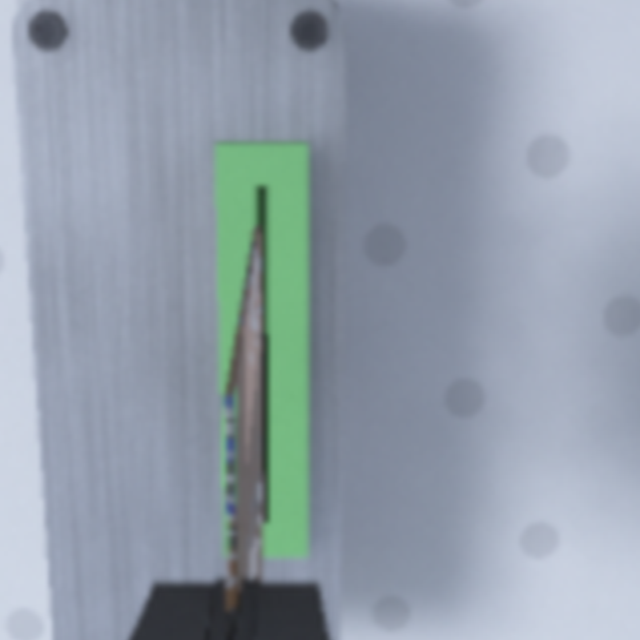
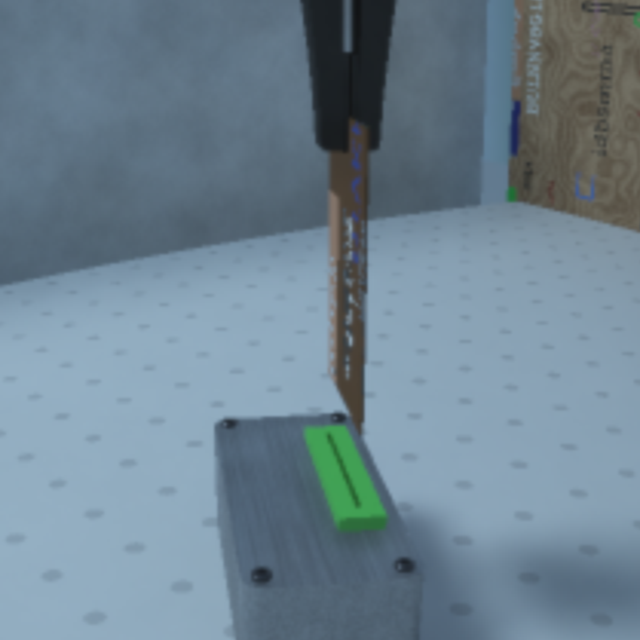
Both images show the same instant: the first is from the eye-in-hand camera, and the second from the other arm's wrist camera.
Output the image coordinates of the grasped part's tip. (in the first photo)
(258, 412)
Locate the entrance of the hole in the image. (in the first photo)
(263, 362)
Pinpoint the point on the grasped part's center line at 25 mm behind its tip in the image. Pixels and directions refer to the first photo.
(253, 467)
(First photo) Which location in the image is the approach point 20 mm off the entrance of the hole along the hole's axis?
(260, 397)
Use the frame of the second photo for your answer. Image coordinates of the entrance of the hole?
(342, 467)
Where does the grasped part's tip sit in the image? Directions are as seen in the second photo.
(344, 402)
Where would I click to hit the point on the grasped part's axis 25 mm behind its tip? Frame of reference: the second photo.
(345, 323)
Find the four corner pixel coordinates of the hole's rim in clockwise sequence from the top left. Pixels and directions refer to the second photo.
(326, 434), (331, 433), (361, 506), (355, 506)
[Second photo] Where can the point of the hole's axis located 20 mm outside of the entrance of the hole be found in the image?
(343, 408)
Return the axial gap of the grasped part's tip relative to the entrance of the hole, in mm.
23
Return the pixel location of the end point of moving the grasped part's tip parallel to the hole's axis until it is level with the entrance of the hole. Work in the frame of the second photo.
(343, 469)
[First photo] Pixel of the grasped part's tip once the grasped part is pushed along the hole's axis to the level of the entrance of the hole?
(262, 371)
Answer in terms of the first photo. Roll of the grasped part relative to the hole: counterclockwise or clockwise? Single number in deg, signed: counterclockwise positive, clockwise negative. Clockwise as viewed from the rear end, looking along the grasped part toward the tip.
0
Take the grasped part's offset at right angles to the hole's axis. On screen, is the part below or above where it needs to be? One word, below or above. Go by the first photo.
below
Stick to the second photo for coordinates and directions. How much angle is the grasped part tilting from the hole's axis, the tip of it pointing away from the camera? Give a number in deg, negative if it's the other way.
0
